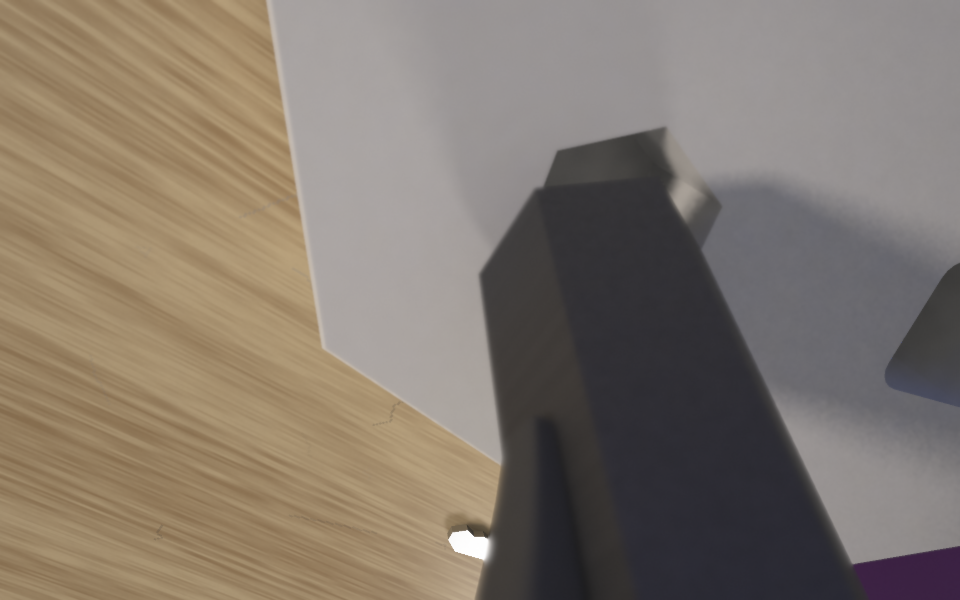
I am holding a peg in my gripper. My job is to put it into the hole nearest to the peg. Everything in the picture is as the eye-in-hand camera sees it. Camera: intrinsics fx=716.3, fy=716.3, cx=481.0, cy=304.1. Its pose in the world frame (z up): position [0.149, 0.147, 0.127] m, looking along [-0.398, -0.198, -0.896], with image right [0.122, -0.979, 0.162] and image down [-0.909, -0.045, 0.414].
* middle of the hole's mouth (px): (620, 229)
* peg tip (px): (590, 263)
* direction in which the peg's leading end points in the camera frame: [-0.09, -0.70, 0.71]
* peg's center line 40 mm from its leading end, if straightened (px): (731, 433)
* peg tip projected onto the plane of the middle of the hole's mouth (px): (574, 243)
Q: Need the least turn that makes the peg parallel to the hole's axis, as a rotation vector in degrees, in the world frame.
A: [1, 20, 0]
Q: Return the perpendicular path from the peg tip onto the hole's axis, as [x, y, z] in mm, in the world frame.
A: [2.6, -6.5, 0.0]
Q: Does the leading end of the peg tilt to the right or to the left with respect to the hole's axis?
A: right
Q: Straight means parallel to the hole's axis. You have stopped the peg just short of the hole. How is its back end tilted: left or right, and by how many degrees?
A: Left, 3.6°
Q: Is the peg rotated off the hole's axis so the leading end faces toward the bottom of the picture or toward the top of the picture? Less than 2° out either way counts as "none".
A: up
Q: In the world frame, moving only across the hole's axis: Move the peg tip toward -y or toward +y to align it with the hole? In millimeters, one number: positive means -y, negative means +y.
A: +6.5
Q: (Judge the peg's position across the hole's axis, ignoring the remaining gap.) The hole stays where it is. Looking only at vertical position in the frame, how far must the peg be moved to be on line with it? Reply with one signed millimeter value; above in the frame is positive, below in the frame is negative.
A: +1.7 mm
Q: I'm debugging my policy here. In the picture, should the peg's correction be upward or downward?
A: Upward
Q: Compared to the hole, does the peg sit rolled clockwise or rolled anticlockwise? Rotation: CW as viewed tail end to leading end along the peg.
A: clockwise
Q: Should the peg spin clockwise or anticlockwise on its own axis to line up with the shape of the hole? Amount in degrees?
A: anticlockwise, 4.7°
